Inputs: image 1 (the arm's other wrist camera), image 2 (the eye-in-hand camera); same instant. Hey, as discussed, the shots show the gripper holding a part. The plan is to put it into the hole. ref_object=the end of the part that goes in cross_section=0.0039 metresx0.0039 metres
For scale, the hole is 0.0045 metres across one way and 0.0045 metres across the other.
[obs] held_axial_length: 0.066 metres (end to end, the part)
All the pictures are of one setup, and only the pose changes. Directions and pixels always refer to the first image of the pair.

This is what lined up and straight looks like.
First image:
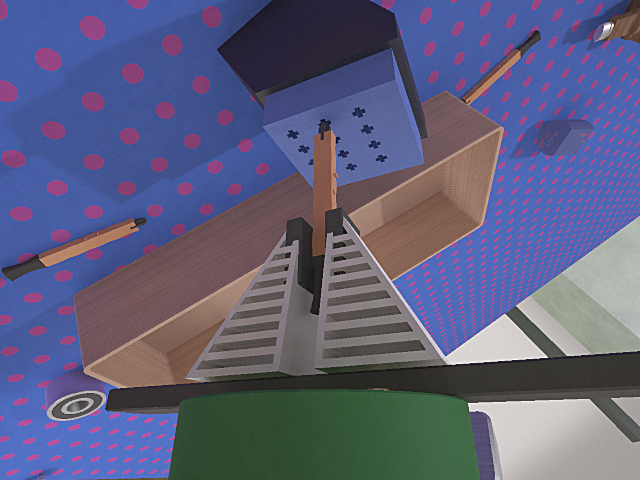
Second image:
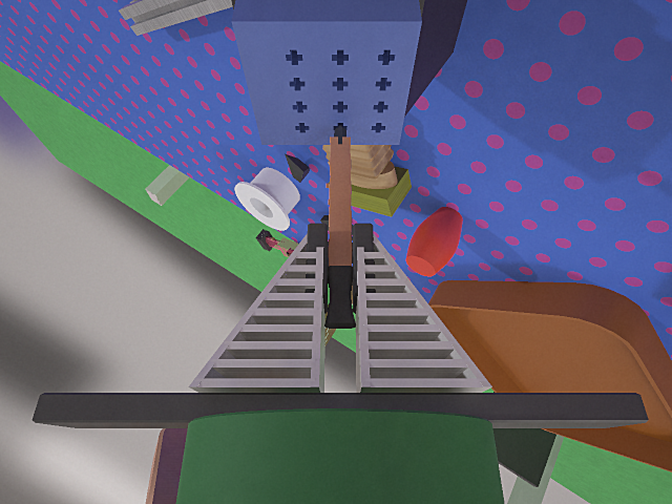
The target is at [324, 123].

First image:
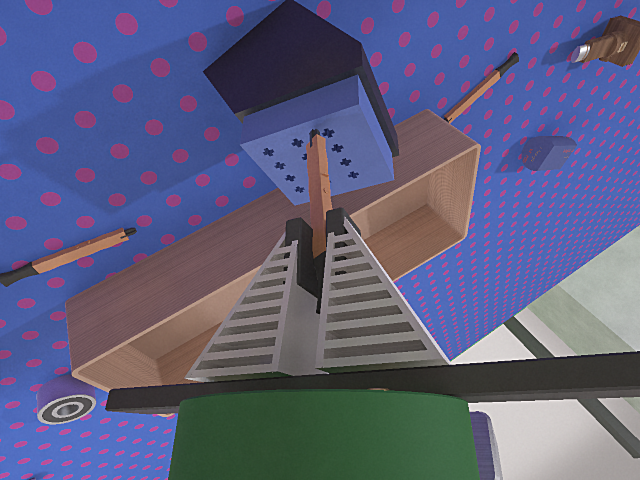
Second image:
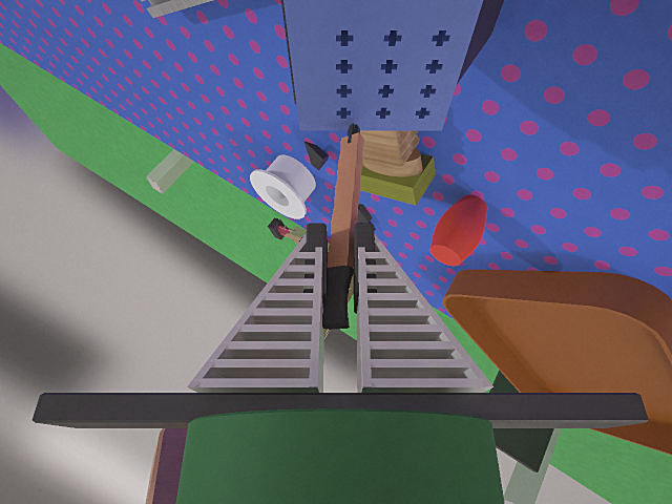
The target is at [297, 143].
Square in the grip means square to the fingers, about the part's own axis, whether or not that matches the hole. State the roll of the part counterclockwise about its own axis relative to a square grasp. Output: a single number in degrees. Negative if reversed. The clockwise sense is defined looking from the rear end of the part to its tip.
29

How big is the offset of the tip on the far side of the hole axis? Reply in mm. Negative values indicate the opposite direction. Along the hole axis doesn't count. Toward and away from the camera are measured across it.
-7.8

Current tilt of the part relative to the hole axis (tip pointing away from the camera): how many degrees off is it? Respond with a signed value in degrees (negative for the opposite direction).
3
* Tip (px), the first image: [314, 131]
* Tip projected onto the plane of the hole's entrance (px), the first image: [314, 128]
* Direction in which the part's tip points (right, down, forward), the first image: [-0.07, -0.86, 0.51]

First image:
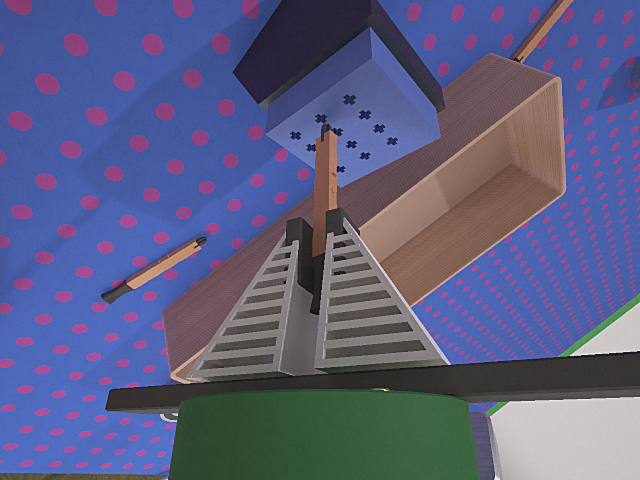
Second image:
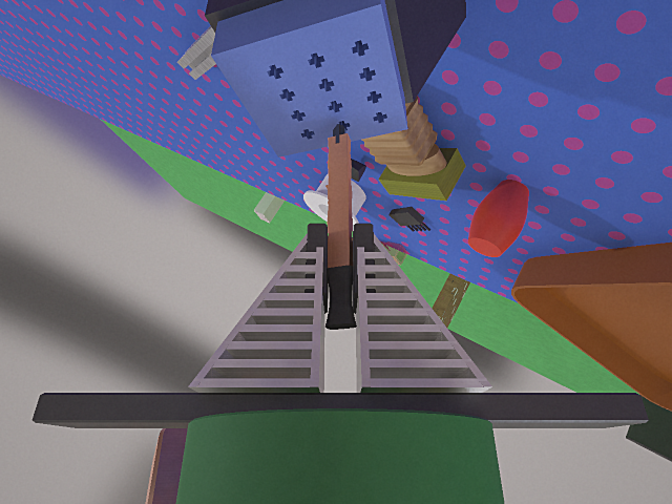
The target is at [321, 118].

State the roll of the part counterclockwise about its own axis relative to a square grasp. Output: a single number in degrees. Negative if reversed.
18

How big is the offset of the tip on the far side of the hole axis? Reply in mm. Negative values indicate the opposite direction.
1.2

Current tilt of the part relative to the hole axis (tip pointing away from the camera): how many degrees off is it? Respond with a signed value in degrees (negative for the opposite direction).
1
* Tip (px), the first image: [326, 125]
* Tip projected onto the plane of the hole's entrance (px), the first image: [326, 121]
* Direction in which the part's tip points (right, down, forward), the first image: [0.02, -0.89, 0.46]

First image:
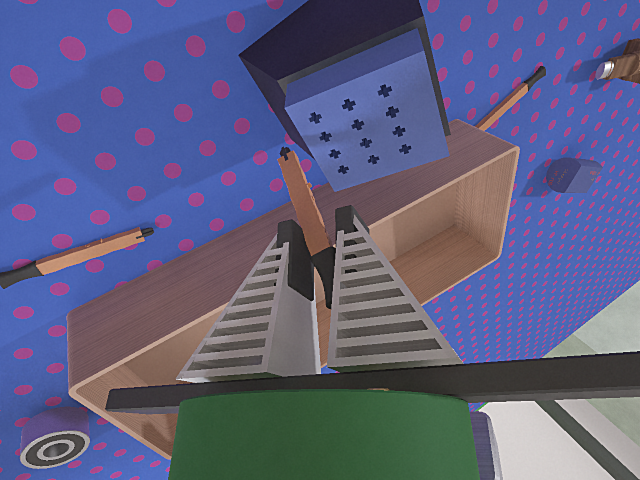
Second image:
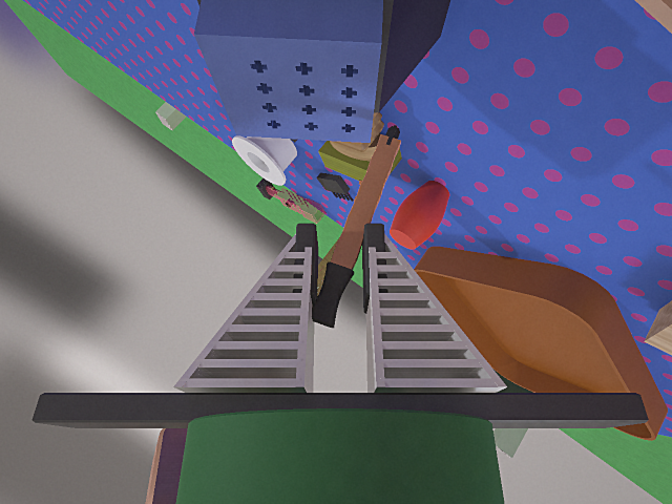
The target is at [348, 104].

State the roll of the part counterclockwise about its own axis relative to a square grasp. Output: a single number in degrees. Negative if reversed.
-1

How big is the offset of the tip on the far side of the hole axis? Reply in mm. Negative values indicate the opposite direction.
17.2

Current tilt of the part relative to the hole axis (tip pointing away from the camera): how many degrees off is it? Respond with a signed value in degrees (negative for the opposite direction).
3
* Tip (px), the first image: [284, 149]
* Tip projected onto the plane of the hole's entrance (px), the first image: [284, 144]
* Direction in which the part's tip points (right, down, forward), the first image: [-0.28, -0.75, 0.60]
